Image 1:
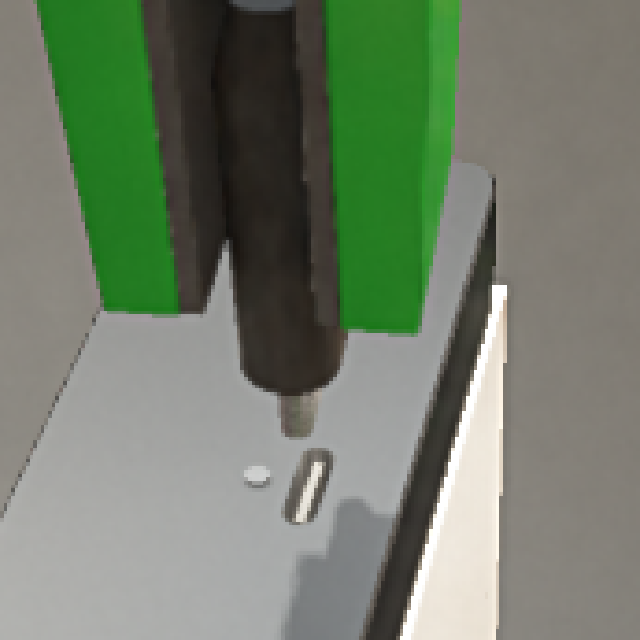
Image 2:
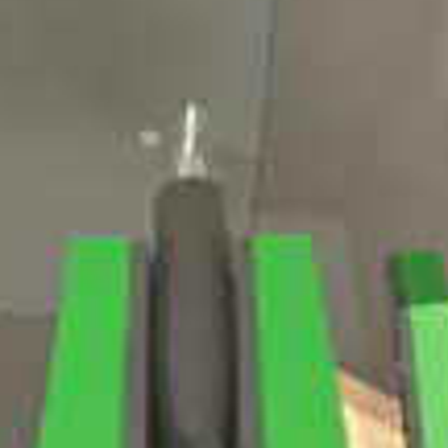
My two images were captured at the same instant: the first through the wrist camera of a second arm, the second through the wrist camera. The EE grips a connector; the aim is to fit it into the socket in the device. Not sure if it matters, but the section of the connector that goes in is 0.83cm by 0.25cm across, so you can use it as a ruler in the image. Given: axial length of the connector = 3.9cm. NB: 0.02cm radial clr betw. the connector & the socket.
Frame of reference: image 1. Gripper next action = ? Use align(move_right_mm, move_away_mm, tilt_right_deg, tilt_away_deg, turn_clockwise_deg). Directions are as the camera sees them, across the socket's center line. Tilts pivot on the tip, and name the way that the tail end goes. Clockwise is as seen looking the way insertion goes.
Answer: align(0.0, 0.0, 0, 1, 5)
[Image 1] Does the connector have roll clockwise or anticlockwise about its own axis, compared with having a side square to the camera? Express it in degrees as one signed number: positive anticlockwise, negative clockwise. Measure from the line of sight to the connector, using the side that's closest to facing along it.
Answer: -12.4
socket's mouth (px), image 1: x=308, y=485
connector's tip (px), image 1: x=304, y=402
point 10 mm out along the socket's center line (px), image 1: x=302, y=395
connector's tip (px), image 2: x=191, y=187
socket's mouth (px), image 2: x=189, y=137
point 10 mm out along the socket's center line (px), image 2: x=190, y=192
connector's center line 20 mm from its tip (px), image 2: x=192, y=317
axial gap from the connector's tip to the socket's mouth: 9.2 mm
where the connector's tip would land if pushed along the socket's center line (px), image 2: x=190, y=137
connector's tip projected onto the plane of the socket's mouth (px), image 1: x=309, y=485
